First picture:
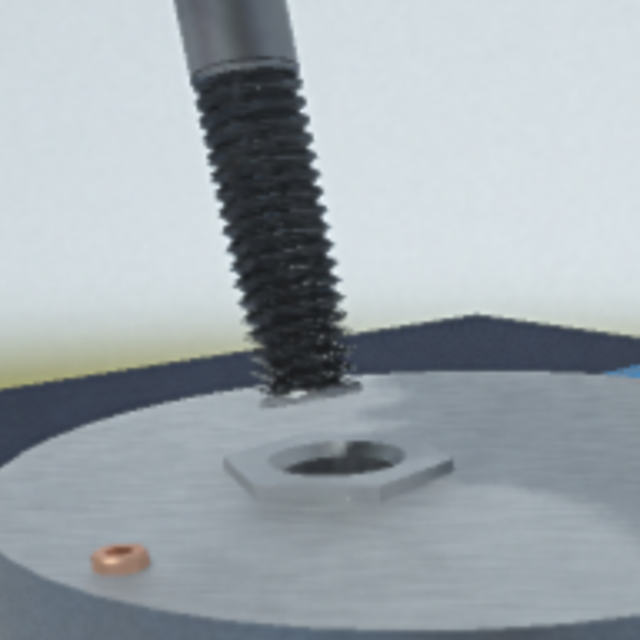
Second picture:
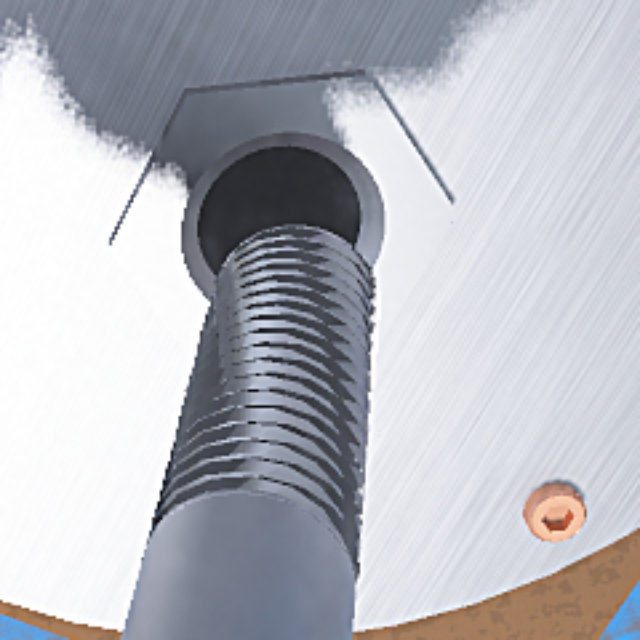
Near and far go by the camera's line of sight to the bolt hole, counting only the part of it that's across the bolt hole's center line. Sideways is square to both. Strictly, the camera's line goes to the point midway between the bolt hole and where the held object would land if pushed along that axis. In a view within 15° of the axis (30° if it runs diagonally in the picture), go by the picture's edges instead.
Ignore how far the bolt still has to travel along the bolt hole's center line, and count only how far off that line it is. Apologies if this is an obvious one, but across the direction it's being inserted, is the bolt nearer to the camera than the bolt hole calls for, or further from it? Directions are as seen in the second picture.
further

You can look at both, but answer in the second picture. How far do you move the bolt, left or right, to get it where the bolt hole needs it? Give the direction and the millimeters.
1.7 mm right

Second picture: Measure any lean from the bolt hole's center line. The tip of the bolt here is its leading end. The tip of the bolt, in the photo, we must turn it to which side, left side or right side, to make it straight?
left

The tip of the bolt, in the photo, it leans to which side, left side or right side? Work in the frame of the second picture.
right
